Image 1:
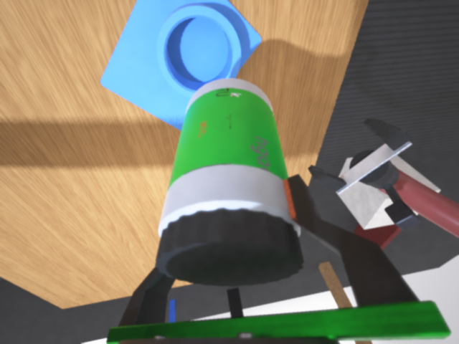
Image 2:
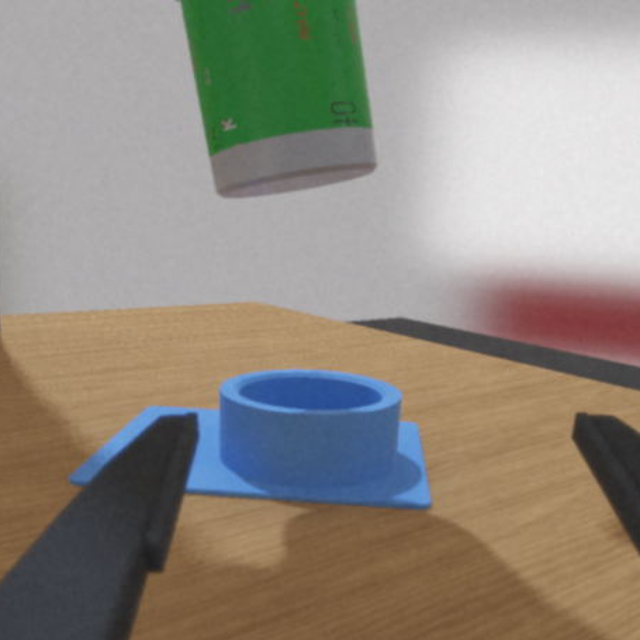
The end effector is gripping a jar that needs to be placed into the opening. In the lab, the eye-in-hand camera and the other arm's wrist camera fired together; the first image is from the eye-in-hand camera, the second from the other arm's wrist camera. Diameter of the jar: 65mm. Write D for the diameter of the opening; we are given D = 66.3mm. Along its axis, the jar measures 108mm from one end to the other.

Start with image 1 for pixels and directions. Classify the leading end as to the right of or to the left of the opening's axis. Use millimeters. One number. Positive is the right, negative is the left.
8.0
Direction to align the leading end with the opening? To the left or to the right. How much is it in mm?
left, 8.0 mm
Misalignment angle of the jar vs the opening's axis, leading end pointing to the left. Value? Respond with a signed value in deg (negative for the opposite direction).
-11
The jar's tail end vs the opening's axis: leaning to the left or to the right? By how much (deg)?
left, 11°
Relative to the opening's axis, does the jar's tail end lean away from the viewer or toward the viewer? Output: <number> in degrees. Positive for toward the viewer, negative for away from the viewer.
-5
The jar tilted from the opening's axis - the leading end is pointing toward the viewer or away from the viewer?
toward
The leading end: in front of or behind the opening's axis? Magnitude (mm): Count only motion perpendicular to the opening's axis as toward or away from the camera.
behind, 23.8 mm
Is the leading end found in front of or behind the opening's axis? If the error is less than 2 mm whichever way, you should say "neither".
behind
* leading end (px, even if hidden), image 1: (229, 118)
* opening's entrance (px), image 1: (200, 58)
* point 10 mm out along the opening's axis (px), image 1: (201, 61)
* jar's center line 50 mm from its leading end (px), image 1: (229, 167)
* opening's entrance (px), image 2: (310, 389)
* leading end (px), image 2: (297, 184)
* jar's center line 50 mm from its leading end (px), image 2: (275, 49)
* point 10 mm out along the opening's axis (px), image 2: (311, 368)
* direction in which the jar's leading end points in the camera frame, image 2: [0.16, 0.96, 0.22]
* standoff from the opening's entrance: 89.1 mm
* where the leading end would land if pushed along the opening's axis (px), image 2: (290, 401)
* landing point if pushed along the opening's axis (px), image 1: (215, 79)
